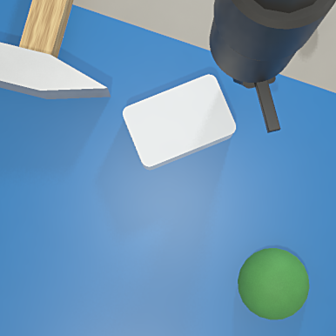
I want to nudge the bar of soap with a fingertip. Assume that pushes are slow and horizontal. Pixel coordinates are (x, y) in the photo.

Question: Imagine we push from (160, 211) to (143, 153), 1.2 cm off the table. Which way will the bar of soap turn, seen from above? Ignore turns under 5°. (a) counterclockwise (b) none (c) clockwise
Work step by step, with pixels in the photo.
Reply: In the photo, it goes mostly up.
The center of mass is at (178, 123).
The push's line passes left of the center of mass.
Pushing up, left of the center of mass, turns it clockwise.
Answer: c
